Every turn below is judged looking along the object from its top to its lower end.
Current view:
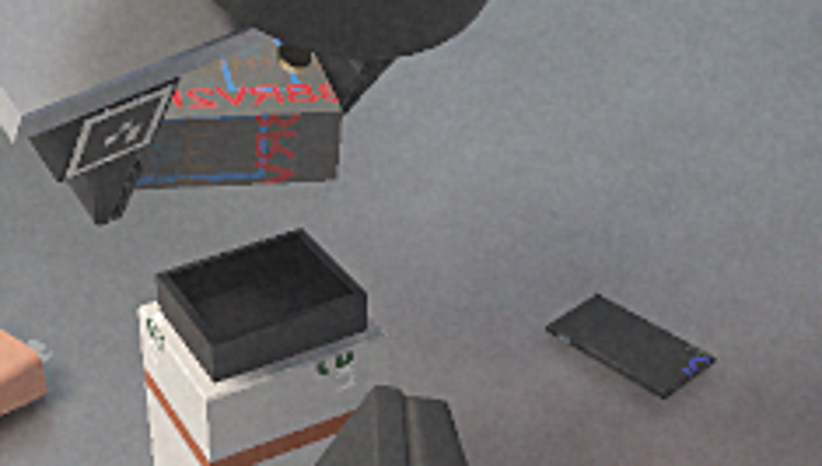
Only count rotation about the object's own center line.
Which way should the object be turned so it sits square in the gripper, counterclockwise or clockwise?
counterclockwise
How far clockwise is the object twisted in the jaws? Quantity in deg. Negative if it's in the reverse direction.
31
